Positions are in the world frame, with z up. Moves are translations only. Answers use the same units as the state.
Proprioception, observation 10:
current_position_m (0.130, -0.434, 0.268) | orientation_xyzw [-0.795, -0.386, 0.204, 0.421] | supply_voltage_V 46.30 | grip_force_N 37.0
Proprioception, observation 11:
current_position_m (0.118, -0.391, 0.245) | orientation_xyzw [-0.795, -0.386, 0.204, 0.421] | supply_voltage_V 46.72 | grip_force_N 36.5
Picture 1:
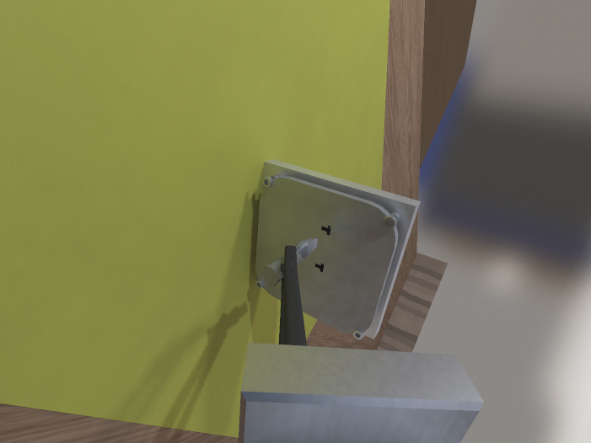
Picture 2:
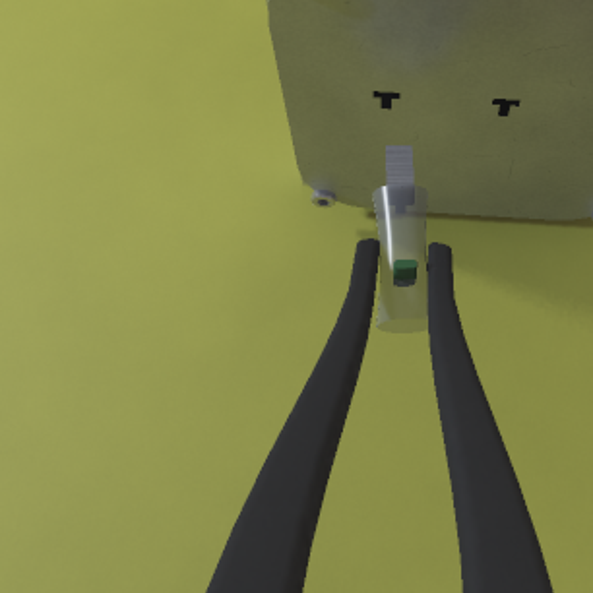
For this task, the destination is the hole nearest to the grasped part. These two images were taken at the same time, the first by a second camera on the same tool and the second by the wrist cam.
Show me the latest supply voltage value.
46.72 V
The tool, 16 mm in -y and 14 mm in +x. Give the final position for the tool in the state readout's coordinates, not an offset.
(0.132, -0.407, 0.245)
